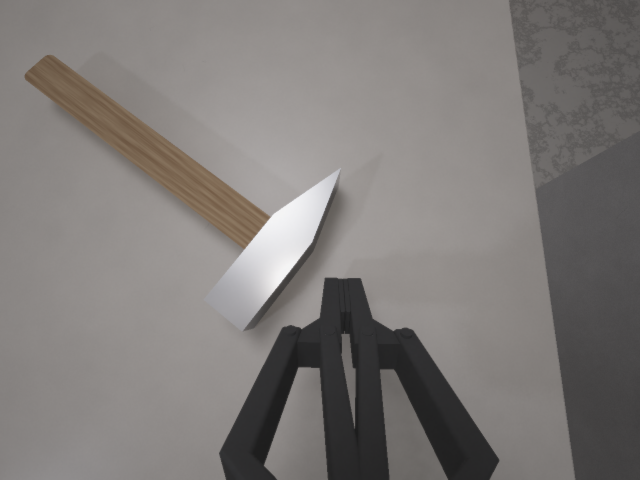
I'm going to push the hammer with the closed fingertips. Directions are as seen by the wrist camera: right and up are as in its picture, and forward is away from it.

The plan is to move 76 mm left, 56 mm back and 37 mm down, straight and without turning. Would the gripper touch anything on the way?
No
